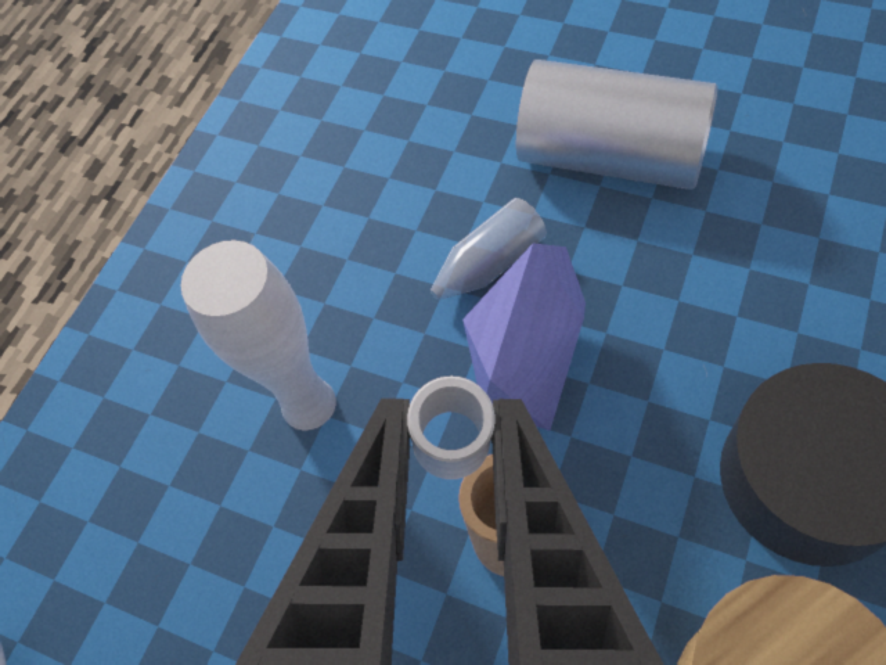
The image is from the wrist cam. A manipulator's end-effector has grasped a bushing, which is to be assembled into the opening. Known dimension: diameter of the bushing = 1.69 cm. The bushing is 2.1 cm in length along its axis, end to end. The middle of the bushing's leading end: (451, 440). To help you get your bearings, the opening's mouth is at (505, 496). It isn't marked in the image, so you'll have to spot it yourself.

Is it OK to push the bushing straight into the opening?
No. Swing the bushing's top 4° to the left and 10° away from the viewer, pivoting on its leading end. Shift the bushing 9.3 mm to the right and 6.0 mm toward the viewer. Then slide it straight in.
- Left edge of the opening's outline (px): (471, 504)
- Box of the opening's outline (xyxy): [470, 463, 540, 531]
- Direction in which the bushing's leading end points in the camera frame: [0.00, 0.33, 0.94]
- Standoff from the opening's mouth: 30.0 mm
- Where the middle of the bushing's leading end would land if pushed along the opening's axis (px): (463, 482)
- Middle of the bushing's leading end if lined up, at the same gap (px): (499, 456)
